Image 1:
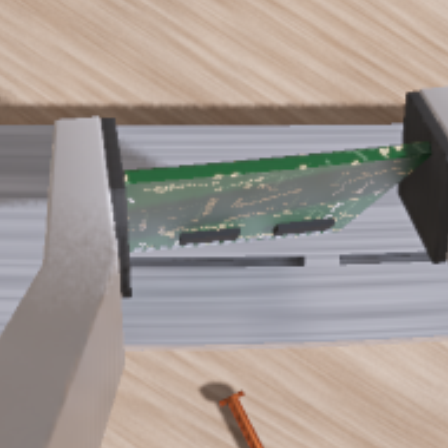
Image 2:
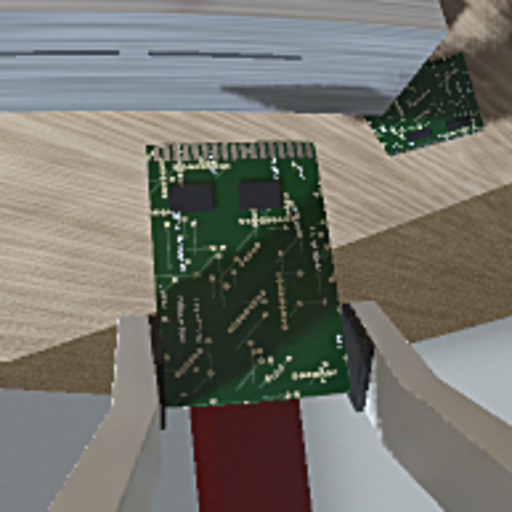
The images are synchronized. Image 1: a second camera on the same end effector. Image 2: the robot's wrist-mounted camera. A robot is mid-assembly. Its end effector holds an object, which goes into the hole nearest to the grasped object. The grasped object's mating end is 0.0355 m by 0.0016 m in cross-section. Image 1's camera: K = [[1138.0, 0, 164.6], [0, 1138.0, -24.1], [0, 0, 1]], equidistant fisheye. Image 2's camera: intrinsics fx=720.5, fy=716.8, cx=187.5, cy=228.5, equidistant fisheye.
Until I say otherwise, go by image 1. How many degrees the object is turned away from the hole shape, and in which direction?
5° counterclockwise

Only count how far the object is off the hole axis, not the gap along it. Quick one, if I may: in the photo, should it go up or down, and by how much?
Down, 0.7 mm

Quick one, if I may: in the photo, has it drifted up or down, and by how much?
Up, 0.7 mm

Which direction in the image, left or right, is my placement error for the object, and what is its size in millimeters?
Right, 1.8 mm

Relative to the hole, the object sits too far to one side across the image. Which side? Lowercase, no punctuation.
right

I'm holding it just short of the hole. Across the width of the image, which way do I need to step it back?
To the left.
